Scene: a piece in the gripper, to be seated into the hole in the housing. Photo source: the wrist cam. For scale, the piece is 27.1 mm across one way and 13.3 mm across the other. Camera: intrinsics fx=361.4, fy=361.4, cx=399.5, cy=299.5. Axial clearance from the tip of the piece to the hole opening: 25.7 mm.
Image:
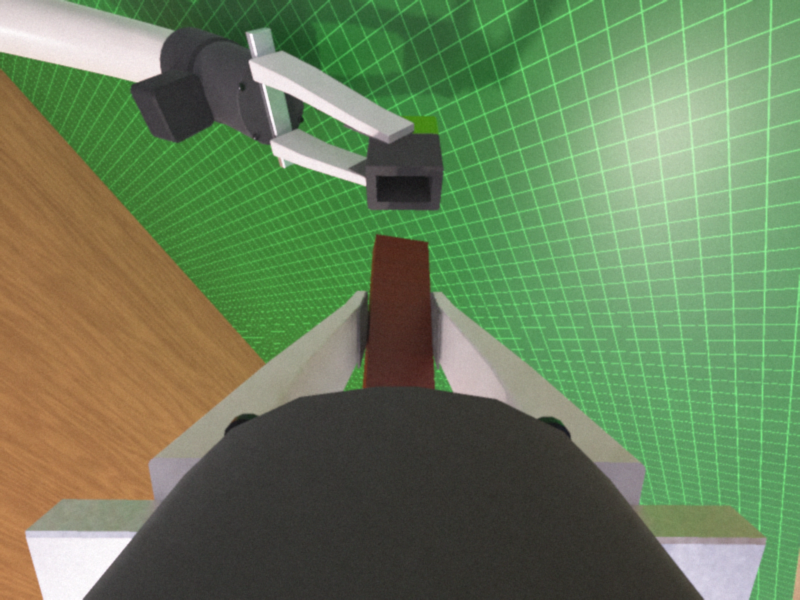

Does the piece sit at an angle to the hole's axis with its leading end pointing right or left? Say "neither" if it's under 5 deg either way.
neither
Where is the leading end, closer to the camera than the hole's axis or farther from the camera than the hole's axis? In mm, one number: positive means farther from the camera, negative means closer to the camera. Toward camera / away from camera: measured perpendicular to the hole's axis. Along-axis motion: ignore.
17.3
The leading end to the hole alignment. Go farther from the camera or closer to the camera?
Closer
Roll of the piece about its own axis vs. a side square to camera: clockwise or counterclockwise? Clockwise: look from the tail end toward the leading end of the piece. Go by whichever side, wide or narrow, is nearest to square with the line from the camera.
Clockwise
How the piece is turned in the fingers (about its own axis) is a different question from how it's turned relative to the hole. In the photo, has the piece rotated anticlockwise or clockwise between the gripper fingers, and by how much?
It has rotated 11° clockwise between the fingers.
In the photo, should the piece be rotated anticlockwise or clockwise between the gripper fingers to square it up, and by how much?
It should be rotated 11° anticlockwise between the fingers.
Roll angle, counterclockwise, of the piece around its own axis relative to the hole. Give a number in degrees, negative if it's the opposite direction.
-11
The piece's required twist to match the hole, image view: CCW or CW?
CCW
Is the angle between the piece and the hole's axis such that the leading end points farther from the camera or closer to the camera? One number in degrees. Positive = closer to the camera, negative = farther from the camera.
6
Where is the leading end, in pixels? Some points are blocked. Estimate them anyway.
(400, 245)
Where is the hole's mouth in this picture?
(404, 189)
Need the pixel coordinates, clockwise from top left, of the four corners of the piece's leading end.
(377, 234), (426, 241), (421, 256), (374, 249)
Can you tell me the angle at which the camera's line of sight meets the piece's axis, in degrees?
47 deg
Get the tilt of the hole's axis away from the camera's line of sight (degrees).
32 deg
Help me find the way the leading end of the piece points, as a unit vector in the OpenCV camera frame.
[0.01, -0.82, 0.57]
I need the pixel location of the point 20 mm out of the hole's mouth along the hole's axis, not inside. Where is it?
(404, 211)
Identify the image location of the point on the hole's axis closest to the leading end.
(404, 218)
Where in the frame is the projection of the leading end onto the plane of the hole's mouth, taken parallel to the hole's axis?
(400, 216)
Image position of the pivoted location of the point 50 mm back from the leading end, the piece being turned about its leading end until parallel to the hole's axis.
(399, 321)
